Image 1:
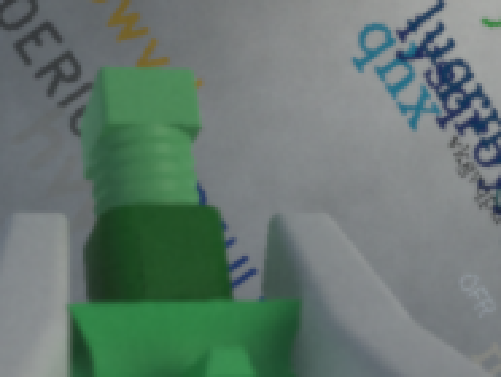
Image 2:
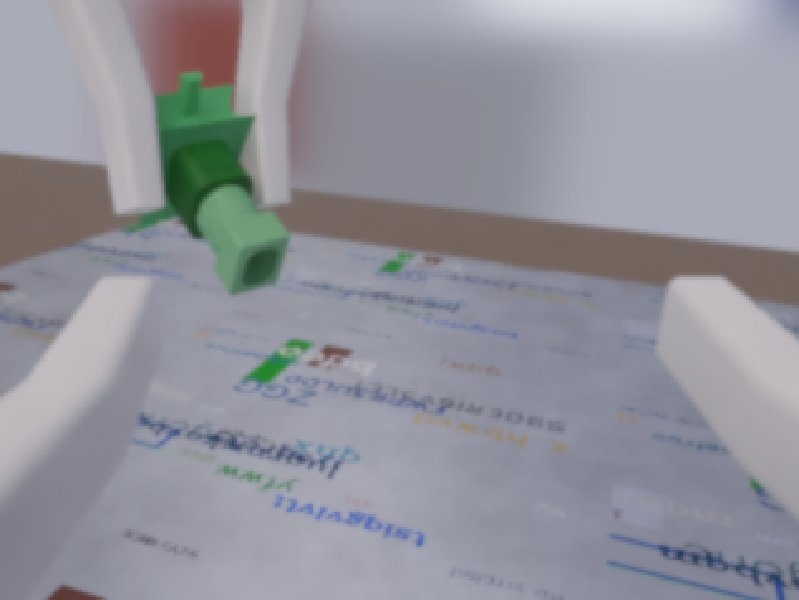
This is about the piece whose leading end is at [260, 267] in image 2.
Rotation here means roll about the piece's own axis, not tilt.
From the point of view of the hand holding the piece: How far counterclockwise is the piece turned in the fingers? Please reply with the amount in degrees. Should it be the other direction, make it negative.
-9

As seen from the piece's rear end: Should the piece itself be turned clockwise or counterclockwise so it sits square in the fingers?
counterclockwise
